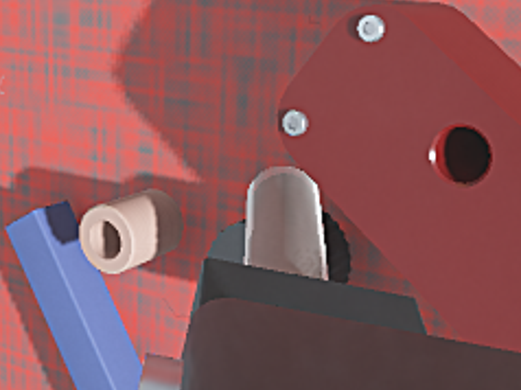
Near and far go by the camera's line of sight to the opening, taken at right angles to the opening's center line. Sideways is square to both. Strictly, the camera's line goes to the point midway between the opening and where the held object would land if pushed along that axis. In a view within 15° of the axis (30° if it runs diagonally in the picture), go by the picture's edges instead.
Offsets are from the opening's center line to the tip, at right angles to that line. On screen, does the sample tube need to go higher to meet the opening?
No

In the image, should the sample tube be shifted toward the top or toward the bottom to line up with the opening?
Toward the bottom

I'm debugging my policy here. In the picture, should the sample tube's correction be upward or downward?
Downward

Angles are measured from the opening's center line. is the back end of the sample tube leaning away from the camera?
no

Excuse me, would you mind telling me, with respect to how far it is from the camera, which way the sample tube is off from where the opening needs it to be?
Too far from the camera

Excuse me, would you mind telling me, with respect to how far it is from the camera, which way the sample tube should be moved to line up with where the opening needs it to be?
Nearer the camera

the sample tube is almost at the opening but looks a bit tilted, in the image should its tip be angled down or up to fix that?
its tip should be angled down.

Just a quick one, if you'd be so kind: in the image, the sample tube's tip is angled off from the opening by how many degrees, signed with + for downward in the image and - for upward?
-28°
